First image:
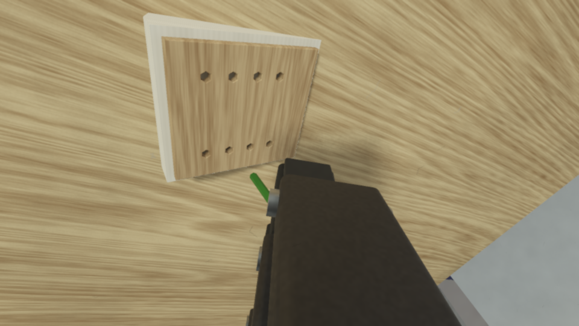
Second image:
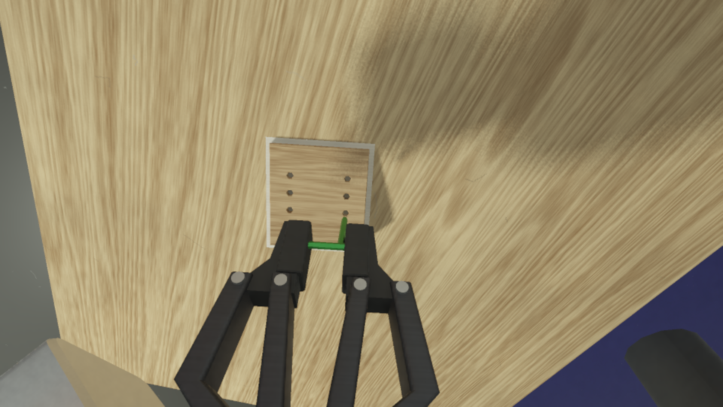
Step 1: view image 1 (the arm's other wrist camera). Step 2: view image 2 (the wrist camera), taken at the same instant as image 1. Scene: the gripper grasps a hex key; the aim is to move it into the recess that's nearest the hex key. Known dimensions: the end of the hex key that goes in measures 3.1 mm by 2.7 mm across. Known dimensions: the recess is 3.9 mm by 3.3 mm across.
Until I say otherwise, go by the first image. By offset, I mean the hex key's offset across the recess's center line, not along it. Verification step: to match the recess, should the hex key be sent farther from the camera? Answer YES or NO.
NO
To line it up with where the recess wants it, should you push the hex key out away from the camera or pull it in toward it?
Pull in
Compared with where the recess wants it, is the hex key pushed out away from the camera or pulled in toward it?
Pushed out
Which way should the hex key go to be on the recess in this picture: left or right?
left
